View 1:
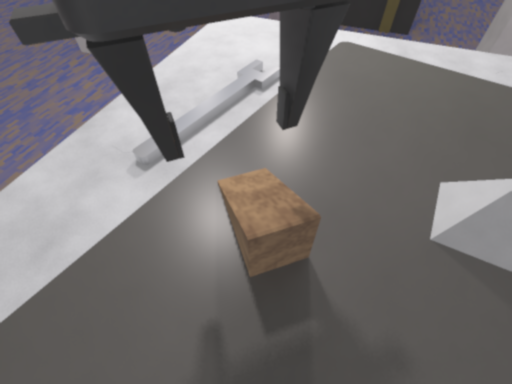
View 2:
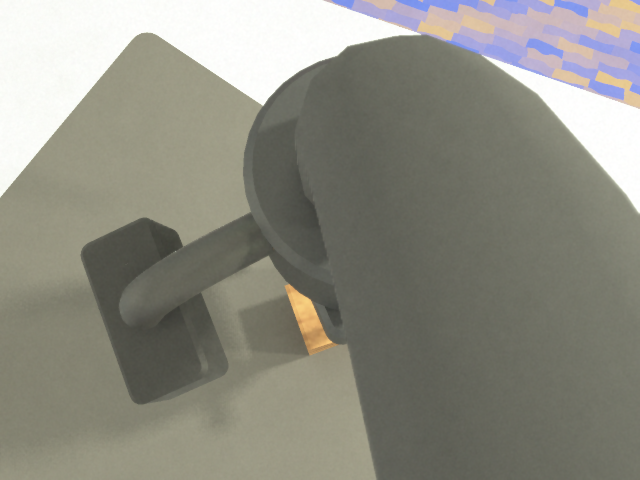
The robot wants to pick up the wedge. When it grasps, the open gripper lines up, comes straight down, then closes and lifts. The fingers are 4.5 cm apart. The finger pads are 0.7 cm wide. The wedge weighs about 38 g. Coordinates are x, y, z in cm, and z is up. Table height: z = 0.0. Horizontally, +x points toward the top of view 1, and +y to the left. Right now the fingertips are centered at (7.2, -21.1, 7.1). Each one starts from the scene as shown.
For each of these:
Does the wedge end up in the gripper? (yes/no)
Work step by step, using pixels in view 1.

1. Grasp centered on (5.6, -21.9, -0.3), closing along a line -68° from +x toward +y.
Open fingertips: (218, 263) and (286, 238)
Their height above the table: -0.3 cm
Way in: a finger hits the wedge at (295, 206).
Answer: no

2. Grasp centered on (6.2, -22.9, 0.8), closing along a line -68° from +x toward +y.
Open fingertips: (233, 245) and (302, 220)
Their height above the table: 0.8 cm
Way in: clear.
The fingers overlap it by 2.8 cm from their tips.
Width at the pads: 3.6 cm
Once gripped, the pads press on it head-on.
Weight: about 38 g
Center of mass: (264, 217), 0.7 cm horizontally from the middle of where it's gripped
The pads can hold that.
Answer: yes
